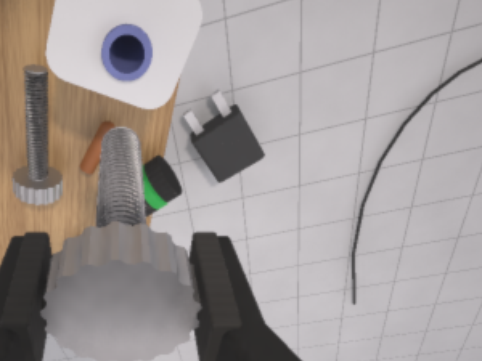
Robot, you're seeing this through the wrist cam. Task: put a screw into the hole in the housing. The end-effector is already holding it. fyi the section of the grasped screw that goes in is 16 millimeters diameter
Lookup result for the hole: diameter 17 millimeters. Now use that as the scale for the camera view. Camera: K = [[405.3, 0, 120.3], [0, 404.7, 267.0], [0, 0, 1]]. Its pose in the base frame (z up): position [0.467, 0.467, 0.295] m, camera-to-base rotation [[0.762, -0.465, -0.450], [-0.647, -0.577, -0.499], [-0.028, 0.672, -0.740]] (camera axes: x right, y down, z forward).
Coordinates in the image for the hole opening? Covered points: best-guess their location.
(126, 54)

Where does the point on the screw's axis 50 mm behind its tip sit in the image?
(120, 216)

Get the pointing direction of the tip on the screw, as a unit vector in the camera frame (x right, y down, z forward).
[0.00, -0.68, 0.73]

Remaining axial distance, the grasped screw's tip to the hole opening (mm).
Unclear when looking along the axis: probably 49 to 72 mm. A side view would help.

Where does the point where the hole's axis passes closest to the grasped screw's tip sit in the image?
(124, 95)

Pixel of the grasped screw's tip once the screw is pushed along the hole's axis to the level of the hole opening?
(123, 96)

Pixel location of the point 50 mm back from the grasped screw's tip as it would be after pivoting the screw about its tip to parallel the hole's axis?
(116, 215)

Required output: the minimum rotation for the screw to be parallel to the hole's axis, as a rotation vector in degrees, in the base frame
[-2, -1, 0]

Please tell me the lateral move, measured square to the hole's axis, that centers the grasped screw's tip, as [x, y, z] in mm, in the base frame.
[13.4, 13.8, 0.0]

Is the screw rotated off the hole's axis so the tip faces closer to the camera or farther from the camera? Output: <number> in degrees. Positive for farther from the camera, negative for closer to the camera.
-1

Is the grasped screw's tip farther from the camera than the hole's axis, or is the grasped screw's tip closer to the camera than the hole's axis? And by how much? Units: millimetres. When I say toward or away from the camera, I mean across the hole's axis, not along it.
farther, 19.3 mm

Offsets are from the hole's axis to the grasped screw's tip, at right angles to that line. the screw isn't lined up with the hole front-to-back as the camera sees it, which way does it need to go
forward, toward the camera

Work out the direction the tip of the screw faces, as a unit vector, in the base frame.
[-0.01, 0.03, -1.00]

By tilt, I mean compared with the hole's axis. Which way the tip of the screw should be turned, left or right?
It should be turned to the right.

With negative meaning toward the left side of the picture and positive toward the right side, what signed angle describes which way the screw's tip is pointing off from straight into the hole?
-2°

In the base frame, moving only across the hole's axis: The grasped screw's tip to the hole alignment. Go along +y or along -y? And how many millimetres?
+y, 13.8 mm
